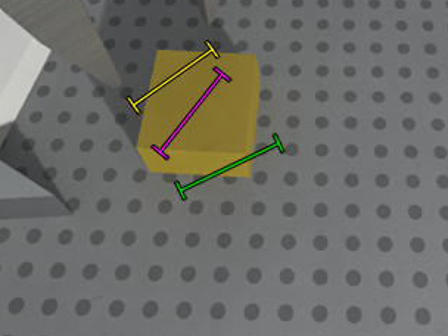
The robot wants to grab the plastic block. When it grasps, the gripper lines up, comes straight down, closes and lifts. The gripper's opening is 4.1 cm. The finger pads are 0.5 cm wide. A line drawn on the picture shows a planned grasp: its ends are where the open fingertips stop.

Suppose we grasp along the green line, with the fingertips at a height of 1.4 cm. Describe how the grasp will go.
It slips out as the fingers close.
